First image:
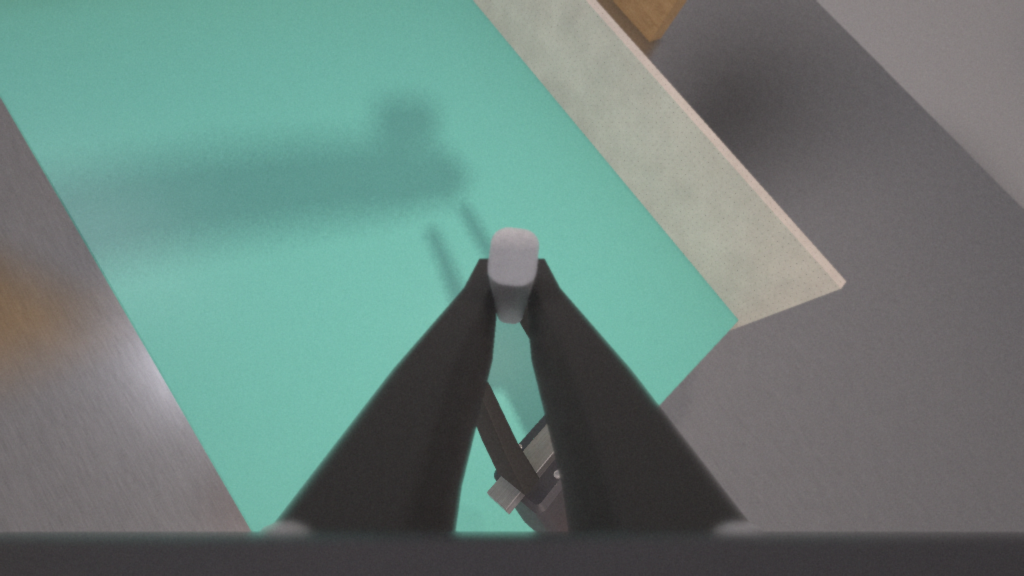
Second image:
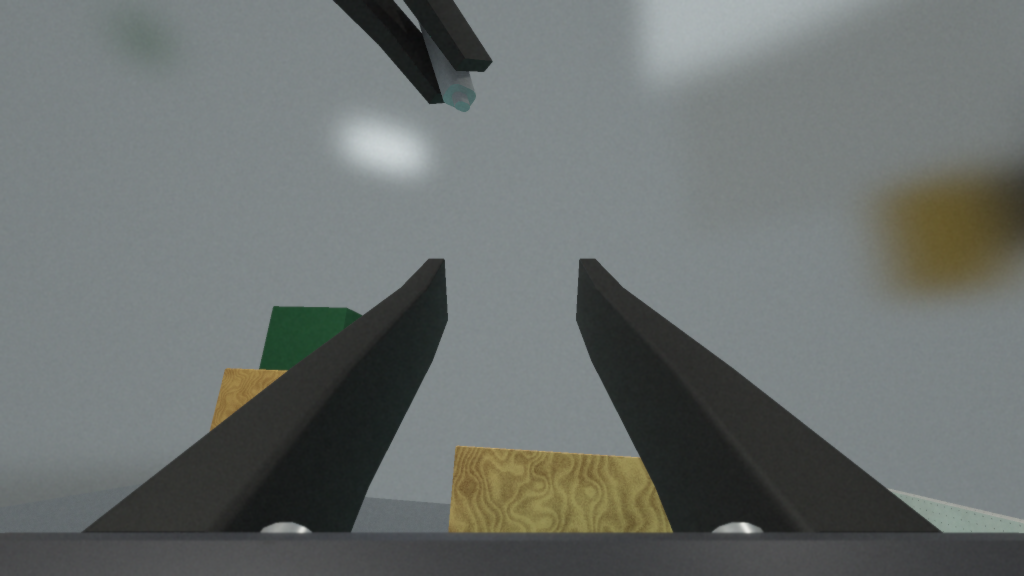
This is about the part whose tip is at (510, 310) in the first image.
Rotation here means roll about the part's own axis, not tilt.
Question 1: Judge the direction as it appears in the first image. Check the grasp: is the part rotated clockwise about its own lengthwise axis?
Yes
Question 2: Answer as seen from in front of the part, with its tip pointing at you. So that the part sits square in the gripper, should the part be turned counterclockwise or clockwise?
Clockwise
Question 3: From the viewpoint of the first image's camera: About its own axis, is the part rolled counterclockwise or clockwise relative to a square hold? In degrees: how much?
Clockwise, 7 degrees
